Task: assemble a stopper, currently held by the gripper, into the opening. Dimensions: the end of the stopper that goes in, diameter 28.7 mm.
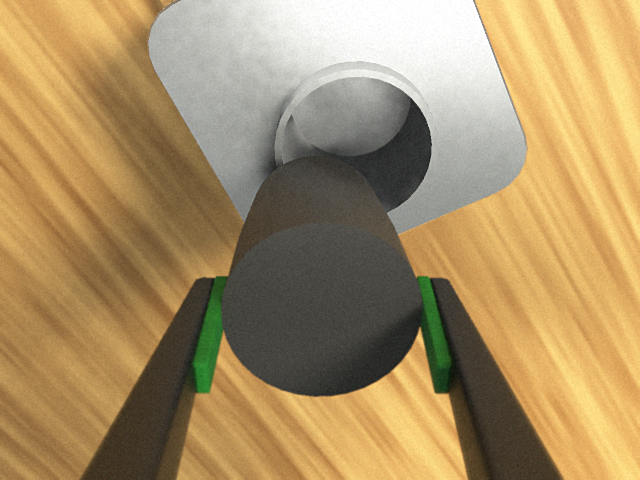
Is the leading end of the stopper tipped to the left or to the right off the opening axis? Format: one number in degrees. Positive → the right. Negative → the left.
-2
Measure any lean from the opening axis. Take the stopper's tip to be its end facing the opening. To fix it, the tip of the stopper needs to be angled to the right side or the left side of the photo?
It needs to be angled to the right side.
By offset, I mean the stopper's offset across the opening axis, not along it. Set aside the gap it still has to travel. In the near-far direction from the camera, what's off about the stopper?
It's too far from the camera.
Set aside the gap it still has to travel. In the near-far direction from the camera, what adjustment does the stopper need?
Move it nearer the camera.
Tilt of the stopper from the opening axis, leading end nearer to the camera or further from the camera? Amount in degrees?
Further, 1 deg
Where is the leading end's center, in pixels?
[315, 216]
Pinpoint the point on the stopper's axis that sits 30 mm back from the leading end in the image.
[320, 289]
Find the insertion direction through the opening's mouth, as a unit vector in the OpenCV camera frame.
[0.00, -0.45, 0.89]
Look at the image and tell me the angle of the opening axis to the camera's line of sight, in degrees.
20 deg
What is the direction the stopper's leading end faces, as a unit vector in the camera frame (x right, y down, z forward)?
[-0.03, -0.42, 0.91]
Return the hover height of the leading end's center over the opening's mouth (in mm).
4.9 mm
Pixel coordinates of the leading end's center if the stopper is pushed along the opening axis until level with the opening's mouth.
[315, 206]
